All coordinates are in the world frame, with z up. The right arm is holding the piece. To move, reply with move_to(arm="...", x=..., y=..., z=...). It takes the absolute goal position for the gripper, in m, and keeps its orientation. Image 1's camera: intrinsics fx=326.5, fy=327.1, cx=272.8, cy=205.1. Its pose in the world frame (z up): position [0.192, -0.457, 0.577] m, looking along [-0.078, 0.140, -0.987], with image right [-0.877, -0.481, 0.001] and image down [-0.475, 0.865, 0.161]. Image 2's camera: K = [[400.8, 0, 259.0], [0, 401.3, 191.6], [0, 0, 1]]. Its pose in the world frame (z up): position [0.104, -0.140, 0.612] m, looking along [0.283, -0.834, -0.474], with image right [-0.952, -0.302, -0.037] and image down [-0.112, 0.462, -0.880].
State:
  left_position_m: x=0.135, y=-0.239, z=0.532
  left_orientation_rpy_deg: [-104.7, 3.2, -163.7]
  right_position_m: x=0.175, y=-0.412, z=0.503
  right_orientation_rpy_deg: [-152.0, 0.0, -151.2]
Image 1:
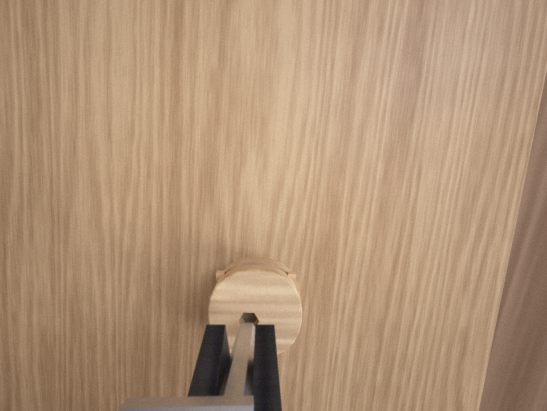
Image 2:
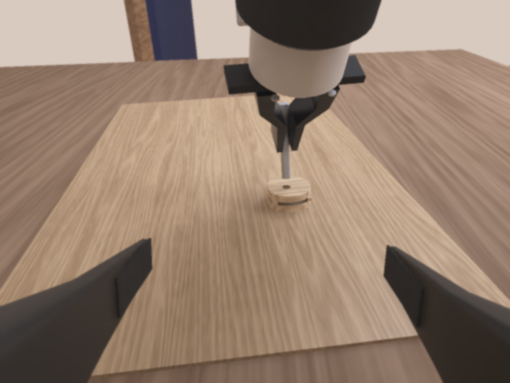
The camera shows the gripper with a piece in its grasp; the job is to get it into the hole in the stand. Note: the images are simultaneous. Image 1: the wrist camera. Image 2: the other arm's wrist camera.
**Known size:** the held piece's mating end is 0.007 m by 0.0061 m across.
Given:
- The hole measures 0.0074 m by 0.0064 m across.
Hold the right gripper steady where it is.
move_to(arm="right", x=0.175, y=-0.412, z=0.503)
